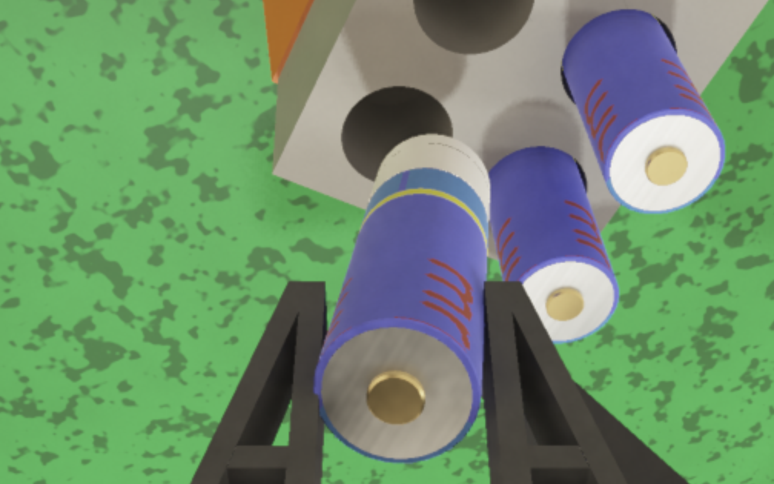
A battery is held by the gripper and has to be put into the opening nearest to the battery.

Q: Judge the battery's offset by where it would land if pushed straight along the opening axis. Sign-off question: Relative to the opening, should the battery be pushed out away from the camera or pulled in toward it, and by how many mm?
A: Out away from the camera, 4.4 mm

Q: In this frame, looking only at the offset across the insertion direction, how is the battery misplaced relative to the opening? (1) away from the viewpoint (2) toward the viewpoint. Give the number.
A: 2

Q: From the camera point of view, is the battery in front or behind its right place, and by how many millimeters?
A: In front, 4.4 mm

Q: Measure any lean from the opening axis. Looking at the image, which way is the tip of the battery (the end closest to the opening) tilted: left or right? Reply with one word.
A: right

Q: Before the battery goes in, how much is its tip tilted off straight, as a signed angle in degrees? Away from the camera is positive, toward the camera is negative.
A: +13°

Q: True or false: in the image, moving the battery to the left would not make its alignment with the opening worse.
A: True

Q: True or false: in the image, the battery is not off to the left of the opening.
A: True

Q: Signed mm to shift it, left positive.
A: 4.8 mm
